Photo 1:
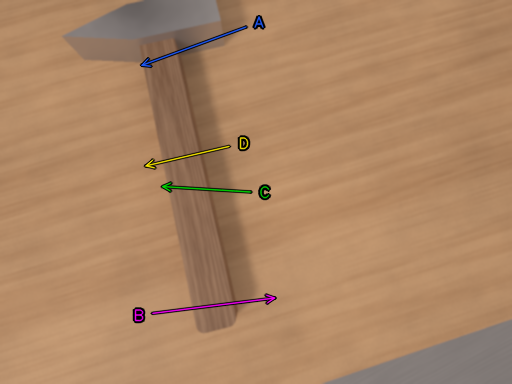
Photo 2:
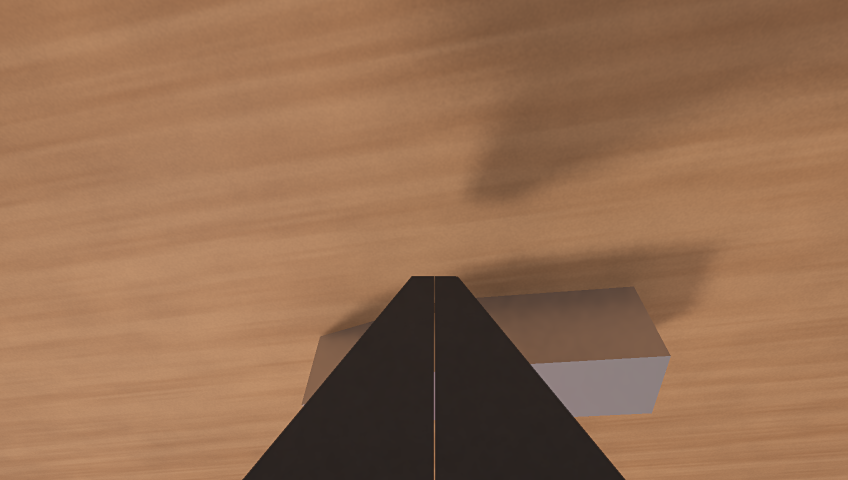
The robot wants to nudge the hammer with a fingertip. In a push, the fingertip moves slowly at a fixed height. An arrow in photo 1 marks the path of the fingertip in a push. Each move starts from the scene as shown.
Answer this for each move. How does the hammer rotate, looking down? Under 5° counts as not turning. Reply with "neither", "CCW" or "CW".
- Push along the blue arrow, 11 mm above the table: CW
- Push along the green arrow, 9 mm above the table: CW
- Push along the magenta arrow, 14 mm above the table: CCW
